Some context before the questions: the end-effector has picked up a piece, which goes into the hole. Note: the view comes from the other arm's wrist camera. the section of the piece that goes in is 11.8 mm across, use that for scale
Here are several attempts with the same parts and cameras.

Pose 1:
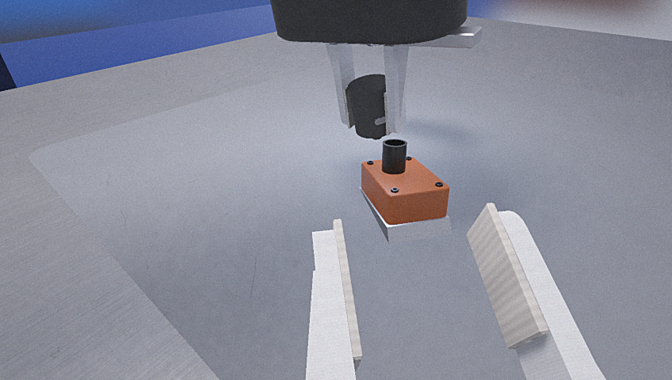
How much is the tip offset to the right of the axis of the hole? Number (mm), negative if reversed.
-11.0

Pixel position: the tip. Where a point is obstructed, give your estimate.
(377,137)

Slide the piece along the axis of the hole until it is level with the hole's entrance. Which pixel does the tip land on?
(376,142)

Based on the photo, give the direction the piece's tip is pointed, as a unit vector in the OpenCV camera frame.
[0.20, 0.76, 0.62]

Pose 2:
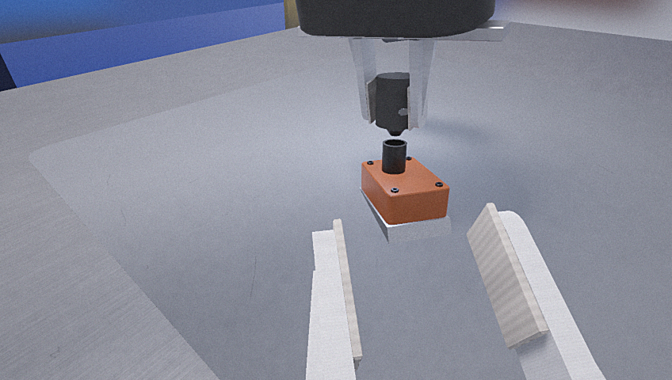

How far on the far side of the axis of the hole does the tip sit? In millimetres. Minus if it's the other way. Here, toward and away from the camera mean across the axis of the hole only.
0.0

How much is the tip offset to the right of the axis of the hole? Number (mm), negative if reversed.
0.0

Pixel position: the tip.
(395,134)

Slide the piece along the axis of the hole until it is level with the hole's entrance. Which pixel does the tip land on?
(394,142)

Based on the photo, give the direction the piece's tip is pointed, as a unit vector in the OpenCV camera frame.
[0.02, 0.90, 0.44]

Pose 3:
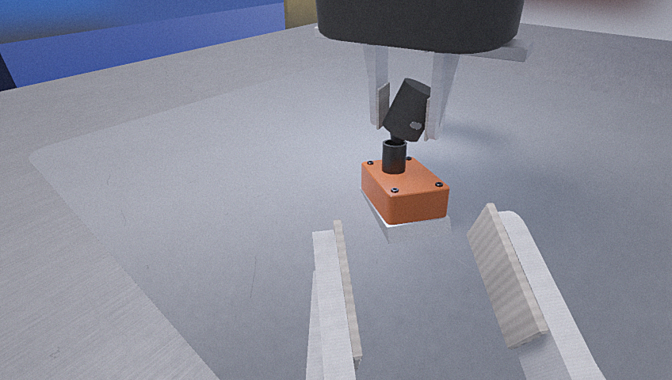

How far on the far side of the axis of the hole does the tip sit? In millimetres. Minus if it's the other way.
0.0

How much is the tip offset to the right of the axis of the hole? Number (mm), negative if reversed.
0.2

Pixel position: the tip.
(395,140)

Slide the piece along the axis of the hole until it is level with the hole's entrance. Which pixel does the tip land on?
(395,142)

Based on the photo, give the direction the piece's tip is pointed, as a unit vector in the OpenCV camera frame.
[-0.38, 0.78, 0.50]

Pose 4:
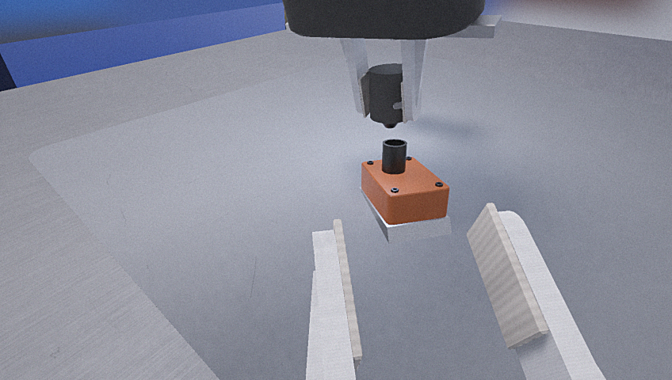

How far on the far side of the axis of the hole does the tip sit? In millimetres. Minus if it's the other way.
4.5

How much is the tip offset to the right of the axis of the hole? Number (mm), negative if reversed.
-3.3

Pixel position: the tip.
(390,126)

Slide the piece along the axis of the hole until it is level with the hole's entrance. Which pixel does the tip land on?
(389,140)

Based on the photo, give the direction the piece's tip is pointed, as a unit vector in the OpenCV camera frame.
[0.07, 0.85, 0.52]
